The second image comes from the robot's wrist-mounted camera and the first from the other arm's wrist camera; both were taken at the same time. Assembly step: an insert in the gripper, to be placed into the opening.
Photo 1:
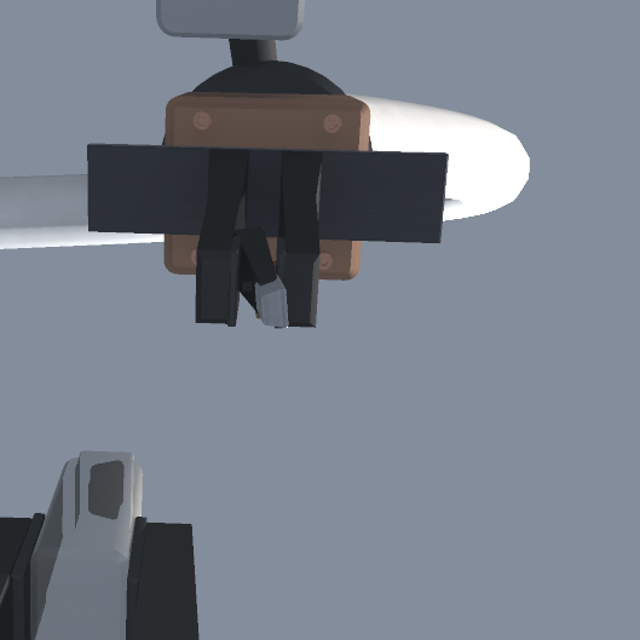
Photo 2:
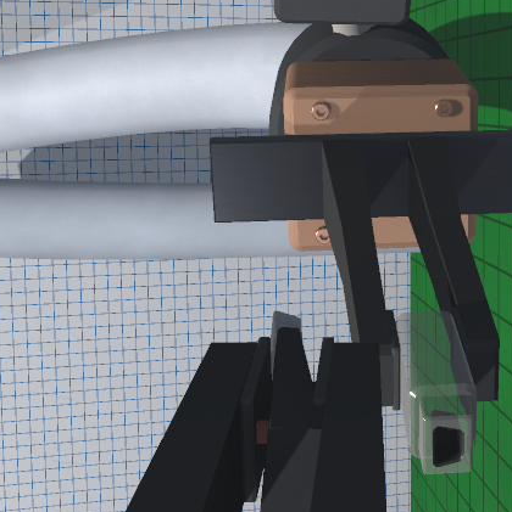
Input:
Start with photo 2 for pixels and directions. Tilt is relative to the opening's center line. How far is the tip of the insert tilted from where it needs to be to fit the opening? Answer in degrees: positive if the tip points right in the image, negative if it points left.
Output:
-3°
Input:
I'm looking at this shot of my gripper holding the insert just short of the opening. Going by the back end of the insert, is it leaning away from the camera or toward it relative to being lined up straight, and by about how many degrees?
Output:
Toward the camera, 2°
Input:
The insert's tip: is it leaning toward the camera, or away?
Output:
away
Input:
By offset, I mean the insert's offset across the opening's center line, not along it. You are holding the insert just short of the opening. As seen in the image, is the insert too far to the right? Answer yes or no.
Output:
No
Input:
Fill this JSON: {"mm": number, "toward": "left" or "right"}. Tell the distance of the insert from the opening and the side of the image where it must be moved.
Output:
{"mm": 20.2, "toward": "right"}
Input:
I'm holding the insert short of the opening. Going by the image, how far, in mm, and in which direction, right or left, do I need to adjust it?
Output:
20.2 mm, right
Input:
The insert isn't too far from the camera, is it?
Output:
No, it isn't.
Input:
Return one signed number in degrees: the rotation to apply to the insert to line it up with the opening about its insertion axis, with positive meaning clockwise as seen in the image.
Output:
-8
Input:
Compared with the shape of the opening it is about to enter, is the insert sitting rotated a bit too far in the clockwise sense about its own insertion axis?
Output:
Yes
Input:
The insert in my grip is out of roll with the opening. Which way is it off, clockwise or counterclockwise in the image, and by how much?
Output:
Clockwise, by 8°.
